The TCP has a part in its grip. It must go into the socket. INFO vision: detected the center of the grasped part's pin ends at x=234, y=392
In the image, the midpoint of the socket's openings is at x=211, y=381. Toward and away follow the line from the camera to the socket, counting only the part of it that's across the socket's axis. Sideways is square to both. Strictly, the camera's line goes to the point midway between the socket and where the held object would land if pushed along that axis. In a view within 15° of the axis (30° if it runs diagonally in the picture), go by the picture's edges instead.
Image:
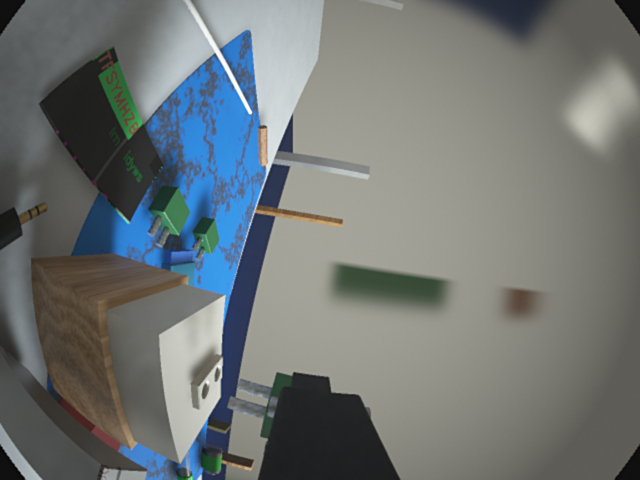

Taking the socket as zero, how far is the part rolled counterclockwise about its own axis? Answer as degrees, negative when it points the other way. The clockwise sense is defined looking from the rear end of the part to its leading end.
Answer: 0
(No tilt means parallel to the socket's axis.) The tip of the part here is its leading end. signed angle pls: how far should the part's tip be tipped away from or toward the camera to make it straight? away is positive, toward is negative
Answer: +3°
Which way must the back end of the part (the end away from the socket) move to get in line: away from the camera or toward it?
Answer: Toward it
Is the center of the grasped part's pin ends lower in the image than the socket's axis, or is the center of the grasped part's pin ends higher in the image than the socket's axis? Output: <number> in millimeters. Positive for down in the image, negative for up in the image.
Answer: 1.7
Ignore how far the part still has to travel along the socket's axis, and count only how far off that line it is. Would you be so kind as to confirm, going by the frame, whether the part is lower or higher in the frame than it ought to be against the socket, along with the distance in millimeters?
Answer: Lower, 1.7 mm
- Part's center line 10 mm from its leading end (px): x=261, y=400
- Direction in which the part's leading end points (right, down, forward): [-0.97, -0.24, -0.02]
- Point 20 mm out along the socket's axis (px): x=264, y=395
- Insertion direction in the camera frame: [-0.99, -0.17, -0.02]
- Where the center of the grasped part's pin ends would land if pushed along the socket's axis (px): x=211, y=385
